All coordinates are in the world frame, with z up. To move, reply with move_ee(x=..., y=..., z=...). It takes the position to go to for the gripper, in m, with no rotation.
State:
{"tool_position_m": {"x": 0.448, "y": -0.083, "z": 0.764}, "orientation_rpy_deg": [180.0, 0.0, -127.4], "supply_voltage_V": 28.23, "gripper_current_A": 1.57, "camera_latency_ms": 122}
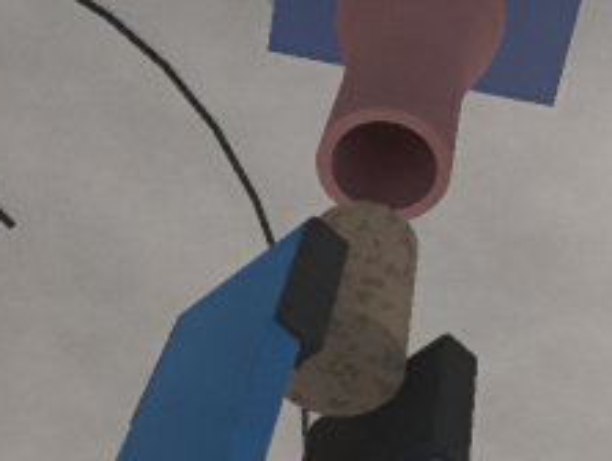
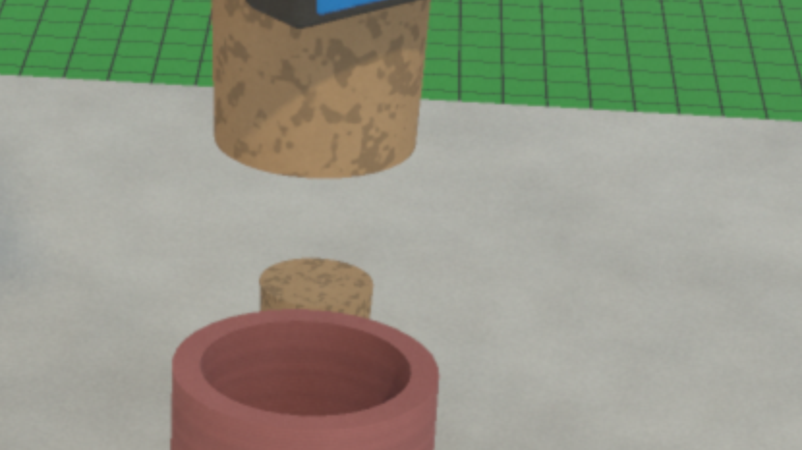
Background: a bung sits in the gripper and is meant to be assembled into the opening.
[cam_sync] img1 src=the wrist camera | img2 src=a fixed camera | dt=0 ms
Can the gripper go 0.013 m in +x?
move_ee(x=0.461, y=-0.083, z=0.764)
